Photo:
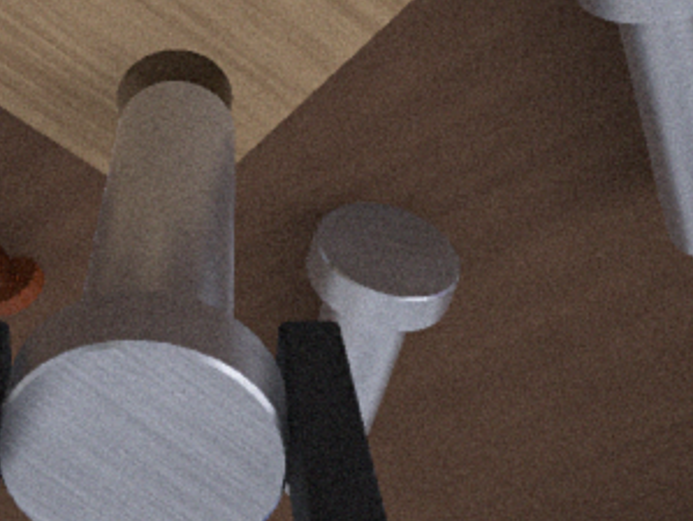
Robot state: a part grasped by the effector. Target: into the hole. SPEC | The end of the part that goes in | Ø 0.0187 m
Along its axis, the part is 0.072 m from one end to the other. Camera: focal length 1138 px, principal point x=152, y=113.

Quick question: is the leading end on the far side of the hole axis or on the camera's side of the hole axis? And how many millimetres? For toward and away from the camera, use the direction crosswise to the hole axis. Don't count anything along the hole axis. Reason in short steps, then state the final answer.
Leading end at x=176, y=134, hole at x=174, y=99
Gap along the axis ≈ 10.2 mm
Pushed straight in, it lands at x=175, y=99
Its miss has a component of 0.1 px towards the camera
Scale that way ≈ 5.03 px/mm
Offset = 0.1 / 5.03 = 0.0 mm
=> 0.0 mm

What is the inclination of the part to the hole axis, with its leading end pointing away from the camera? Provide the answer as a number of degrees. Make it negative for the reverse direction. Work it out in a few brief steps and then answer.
If it were straight, the part would be seen about 35° from end-on
It's seen about 28° from end-on
Its back end leans 35 - 28 = 7° towards the camera, so its leading end points away from the camera
=> 7

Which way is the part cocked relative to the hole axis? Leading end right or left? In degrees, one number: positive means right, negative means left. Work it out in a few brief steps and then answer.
Leading end at x=176, y=134
50 mm back along its center line: x=154, y=330
If it were straight, that would be at x=185, y=367
The difference has a component of 28.9 px left
At about 8.26 px/mm, that's 28.9 / 8.26 = 3.5 mm
Its back end leans asin(3.5 / 50) = 4° that way, so its leading end points right
=> 4

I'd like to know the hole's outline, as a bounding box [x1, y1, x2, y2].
[116, 49, 232, 146]

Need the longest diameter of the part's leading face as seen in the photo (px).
118

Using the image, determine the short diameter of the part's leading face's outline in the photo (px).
103

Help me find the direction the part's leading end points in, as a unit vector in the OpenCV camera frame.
[0.07, -0.45, 0.89]

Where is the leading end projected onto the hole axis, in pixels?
x=175, y=134
